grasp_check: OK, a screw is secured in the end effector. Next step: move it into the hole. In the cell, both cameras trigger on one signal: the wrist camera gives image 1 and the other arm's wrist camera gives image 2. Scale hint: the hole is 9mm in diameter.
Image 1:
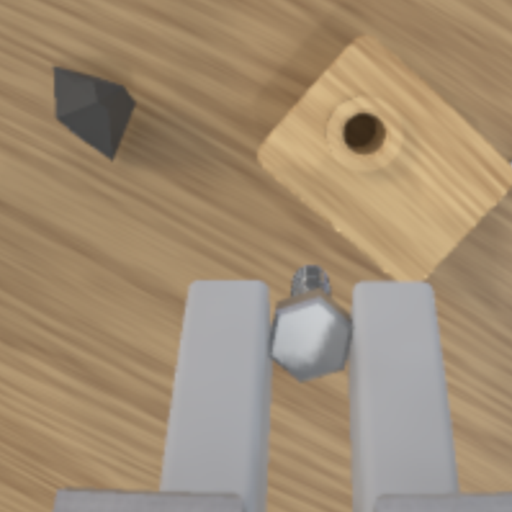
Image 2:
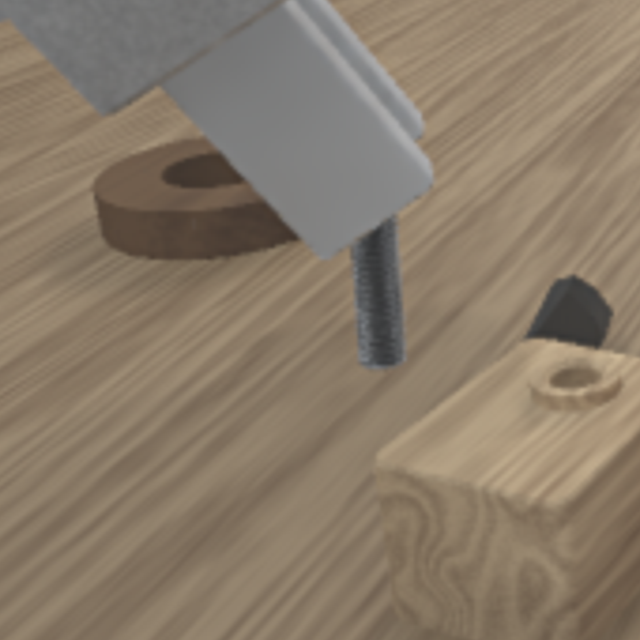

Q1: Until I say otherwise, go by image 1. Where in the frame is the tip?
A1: (310, 282)
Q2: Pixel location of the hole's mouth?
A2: (364, 134)
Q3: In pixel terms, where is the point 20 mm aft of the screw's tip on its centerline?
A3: (310, 306)
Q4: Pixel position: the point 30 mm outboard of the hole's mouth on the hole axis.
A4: (379, 144)
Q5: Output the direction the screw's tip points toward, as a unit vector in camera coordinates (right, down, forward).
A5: [0.00, -0.34, 0.94]
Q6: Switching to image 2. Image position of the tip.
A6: (382, 360)
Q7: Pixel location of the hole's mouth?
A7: (575, 373)
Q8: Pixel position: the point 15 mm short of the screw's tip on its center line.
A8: (377, 282)
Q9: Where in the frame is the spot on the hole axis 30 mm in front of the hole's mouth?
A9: (563, 215)
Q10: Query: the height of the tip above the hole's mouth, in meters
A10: 0.0026
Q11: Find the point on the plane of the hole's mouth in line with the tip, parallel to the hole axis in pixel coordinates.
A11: (384, 374)
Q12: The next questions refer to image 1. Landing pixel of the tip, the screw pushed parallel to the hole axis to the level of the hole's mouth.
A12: (310, 278)
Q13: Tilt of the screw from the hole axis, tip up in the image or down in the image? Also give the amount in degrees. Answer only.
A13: 3° down
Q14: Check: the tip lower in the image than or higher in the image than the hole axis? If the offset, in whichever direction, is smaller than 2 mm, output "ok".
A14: Lower
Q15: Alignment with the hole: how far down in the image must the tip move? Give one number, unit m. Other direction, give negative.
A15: -0.0313
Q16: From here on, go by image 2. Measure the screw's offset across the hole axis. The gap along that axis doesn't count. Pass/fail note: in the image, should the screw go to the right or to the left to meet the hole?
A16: To the right
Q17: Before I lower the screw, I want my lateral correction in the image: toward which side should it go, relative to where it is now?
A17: The right.
